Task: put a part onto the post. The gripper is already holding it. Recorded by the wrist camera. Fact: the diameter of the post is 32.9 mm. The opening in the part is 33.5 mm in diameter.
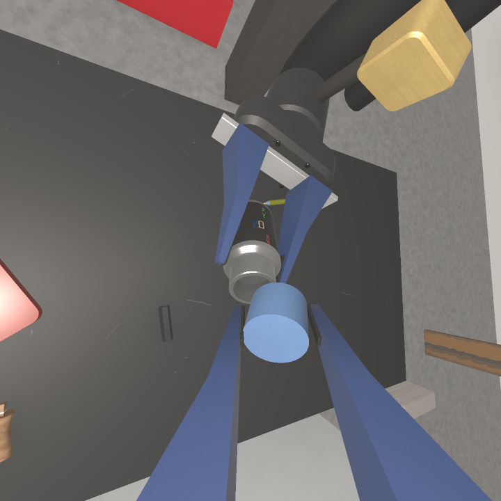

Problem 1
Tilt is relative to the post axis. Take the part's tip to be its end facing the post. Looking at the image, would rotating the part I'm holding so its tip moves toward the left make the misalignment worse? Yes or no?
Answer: No
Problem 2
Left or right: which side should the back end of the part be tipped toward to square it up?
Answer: Right
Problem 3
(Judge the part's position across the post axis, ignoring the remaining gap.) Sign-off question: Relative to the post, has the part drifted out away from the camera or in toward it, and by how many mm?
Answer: Out away from the camera, 8.0 mm
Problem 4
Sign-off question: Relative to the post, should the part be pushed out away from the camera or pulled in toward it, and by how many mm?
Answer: In toward the camera, 8.0 mm
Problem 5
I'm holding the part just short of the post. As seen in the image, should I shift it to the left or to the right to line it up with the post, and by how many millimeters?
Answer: To the left, 16.4 mm
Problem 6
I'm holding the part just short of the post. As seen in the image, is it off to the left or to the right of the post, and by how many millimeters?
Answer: To the right, 16.4 mm
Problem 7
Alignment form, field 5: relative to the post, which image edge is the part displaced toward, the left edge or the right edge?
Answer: Right edge
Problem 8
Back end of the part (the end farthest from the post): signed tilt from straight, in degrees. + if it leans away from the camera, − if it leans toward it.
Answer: -12°
